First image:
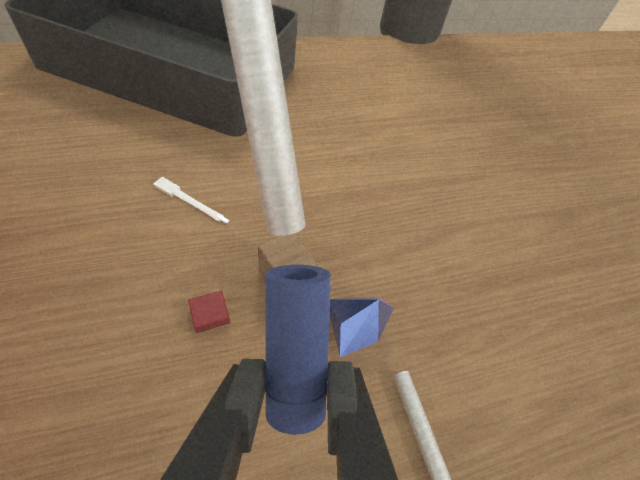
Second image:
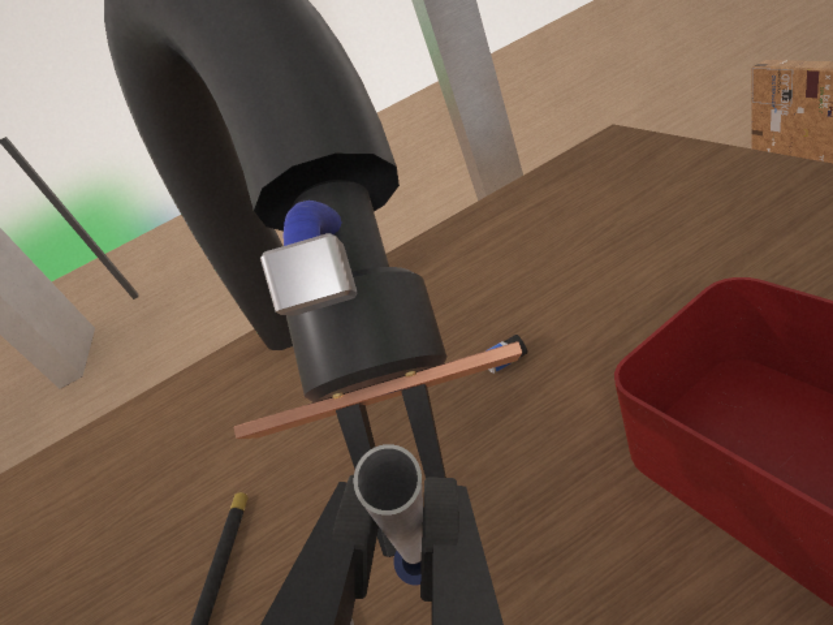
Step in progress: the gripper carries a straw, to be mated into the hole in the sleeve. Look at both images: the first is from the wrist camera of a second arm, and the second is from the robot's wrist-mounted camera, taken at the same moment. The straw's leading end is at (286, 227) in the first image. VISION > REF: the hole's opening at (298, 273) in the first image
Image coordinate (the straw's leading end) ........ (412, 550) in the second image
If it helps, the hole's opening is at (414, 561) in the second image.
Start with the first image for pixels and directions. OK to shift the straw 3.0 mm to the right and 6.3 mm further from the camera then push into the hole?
No. Swing the straw's tail end 9 deg to the right and 13 deg further from the camera, pivoting on its tip. Then make that move, and slide it straight in.
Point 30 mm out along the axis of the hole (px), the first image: (300, 152)
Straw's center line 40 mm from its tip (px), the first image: (252, 34)
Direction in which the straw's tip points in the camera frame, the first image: [0.12, 0.90, 0.43]
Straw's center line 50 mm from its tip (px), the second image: (408, 538)
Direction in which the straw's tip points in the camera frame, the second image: [0.01, 0.48, 0.88]
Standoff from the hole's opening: 13.1 mm
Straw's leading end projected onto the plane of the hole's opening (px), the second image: (416, 542)
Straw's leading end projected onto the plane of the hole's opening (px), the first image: (285, 281)
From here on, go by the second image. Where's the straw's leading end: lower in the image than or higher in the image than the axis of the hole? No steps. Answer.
Higher
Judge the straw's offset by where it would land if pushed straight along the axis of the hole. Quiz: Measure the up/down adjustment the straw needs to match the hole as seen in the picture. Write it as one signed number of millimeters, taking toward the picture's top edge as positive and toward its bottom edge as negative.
-6.9 mm
